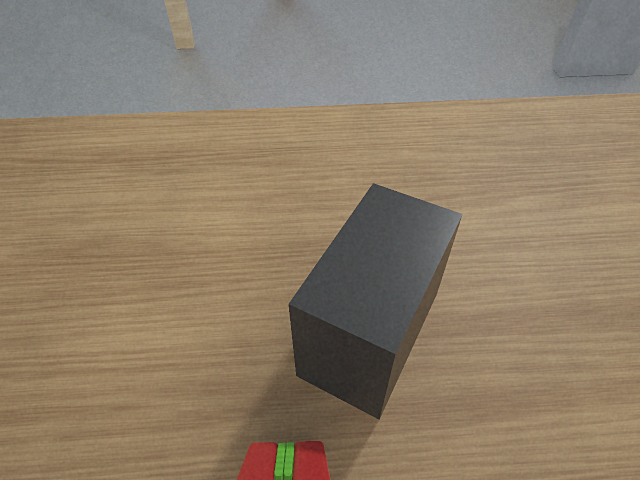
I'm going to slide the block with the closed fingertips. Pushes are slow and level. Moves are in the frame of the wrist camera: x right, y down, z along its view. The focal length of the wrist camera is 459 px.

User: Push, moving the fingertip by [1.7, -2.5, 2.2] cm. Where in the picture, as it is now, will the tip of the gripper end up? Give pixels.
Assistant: [341, 364]

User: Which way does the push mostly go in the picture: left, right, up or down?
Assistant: up

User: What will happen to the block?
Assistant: It slides along with almost no turn.
